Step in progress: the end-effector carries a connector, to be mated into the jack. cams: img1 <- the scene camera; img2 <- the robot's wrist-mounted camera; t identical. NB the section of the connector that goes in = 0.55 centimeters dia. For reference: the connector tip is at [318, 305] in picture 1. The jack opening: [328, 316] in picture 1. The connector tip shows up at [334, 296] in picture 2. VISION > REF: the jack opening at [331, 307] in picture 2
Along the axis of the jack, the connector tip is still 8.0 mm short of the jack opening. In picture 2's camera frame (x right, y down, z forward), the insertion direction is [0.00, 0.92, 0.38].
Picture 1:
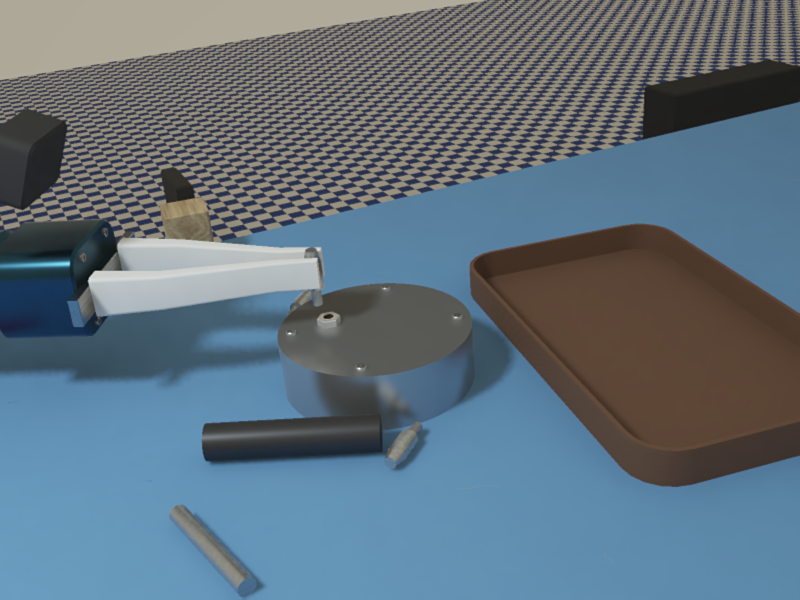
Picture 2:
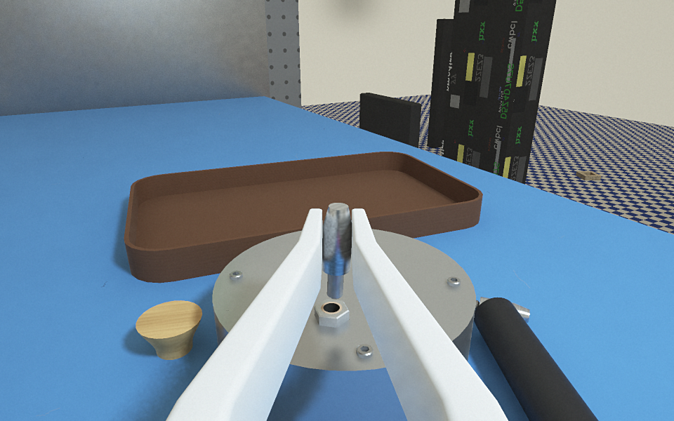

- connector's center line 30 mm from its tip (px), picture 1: [311, 255]
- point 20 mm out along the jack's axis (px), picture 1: [324, 284]
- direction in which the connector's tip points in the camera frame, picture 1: [0.08, 0.87, 0.48]
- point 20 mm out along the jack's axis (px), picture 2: [331, 258]
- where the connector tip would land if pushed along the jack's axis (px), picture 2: [334, 315]
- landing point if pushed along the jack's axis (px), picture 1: [319, 317]
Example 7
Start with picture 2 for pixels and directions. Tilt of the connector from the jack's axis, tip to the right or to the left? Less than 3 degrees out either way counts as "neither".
neither
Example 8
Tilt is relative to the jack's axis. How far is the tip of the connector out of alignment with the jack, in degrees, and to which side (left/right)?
2 degrees, left
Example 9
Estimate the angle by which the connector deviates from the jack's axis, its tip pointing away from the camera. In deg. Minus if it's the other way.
0
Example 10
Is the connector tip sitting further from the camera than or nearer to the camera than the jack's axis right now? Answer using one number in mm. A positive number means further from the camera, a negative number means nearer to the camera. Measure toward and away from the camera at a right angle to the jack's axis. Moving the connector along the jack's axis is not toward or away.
-5
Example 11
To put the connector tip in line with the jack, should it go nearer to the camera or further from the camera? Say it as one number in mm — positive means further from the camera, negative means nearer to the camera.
5
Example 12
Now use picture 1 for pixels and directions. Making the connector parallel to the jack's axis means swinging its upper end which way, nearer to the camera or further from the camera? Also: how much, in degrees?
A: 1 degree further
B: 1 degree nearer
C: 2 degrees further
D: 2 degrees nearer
C
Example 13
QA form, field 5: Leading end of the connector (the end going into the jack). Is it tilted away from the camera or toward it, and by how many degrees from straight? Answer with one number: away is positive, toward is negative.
2°
